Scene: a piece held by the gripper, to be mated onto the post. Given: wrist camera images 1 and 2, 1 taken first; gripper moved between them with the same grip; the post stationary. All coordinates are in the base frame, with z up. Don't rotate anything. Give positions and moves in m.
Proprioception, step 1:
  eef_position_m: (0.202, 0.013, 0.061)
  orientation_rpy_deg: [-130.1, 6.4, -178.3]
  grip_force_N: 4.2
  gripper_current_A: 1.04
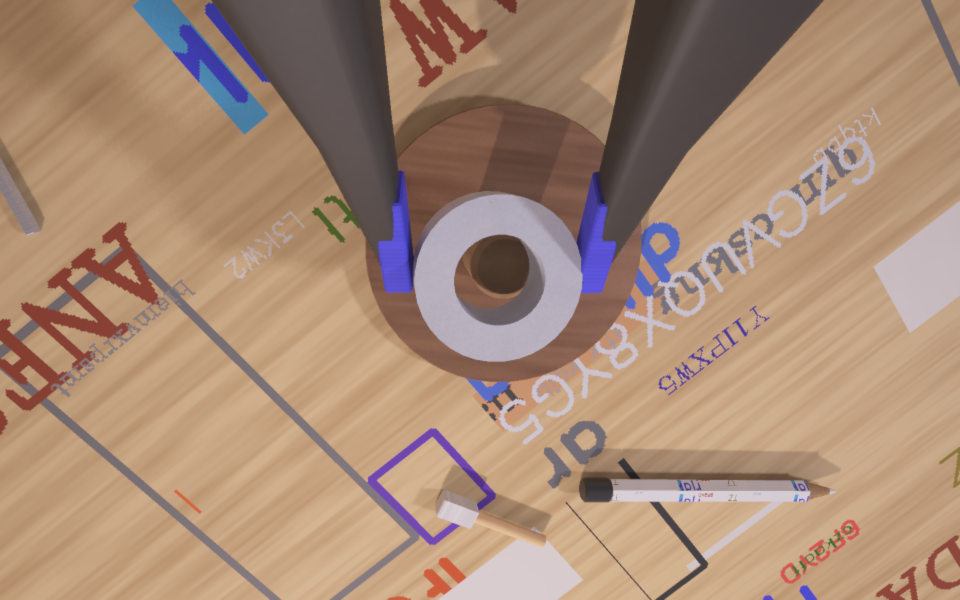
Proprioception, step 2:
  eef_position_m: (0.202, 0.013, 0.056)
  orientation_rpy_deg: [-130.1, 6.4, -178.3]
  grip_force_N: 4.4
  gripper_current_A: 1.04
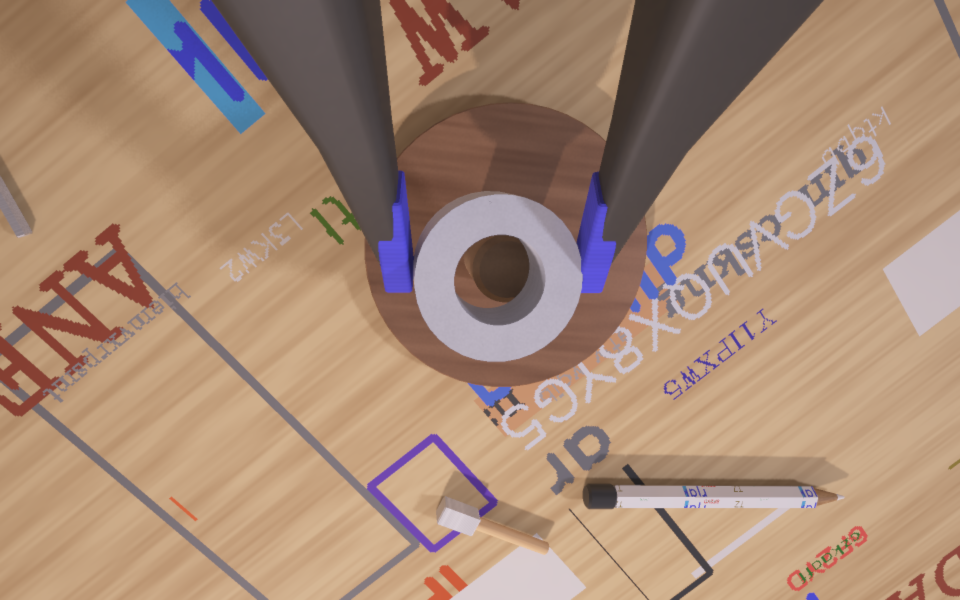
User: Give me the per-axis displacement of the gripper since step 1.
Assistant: (0.000, 0.000, -0.005)
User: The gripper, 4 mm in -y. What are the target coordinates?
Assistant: (0.202, 0.009, 0.056)
